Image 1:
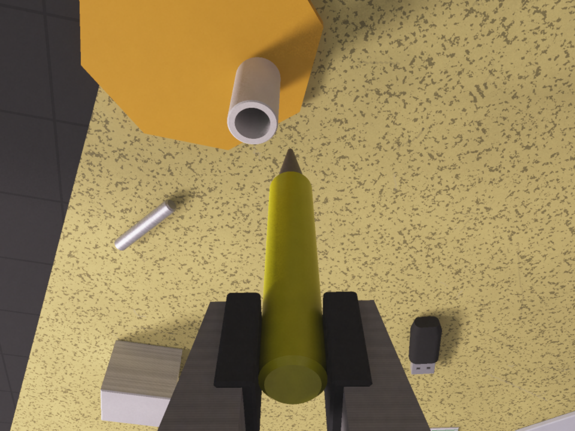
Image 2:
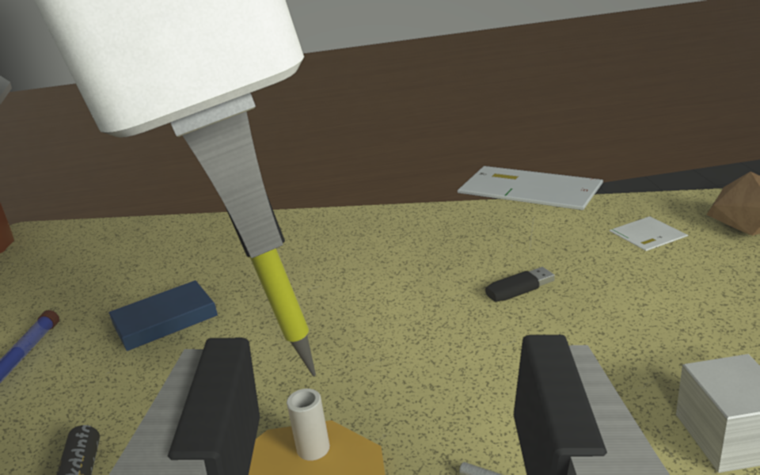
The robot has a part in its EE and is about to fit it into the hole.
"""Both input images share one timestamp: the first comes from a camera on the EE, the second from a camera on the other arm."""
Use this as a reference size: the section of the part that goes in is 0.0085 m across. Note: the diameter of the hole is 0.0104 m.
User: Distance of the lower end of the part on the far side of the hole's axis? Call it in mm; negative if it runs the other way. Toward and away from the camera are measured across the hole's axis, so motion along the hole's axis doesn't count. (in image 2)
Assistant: +11.8
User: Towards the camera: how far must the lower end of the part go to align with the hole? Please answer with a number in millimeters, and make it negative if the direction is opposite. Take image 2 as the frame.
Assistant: +11.8
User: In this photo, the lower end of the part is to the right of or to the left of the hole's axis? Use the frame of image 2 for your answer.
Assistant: right
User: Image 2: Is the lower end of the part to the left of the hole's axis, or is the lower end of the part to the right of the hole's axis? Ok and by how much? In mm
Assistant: 6.5 mm right
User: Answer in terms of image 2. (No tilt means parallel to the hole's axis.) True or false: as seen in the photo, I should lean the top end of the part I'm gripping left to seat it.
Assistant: False
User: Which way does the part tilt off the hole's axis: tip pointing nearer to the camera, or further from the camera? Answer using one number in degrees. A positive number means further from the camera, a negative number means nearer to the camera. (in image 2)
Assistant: +0.2
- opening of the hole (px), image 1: (252,123)
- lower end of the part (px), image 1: (290,151)
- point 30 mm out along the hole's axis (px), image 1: (244,187)
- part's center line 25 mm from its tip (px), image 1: (290,192)
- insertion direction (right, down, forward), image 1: [0.02, -0.66, 0.76]
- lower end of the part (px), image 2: (314,375)
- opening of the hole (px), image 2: (303,399)
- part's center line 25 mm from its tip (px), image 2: (296,331)
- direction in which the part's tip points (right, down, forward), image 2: [0.26, 0.84, 0.48]
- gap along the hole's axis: 2.4 mm
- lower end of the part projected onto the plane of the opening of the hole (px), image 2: (314,379)
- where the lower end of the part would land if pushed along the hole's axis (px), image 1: (290,146)
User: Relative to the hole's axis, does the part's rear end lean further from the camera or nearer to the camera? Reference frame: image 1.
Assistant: nearer
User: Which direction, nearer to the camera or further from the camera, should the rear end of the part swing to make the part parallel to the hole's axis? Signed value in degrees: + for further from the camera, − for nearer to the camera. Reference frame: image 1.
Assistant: +9.6
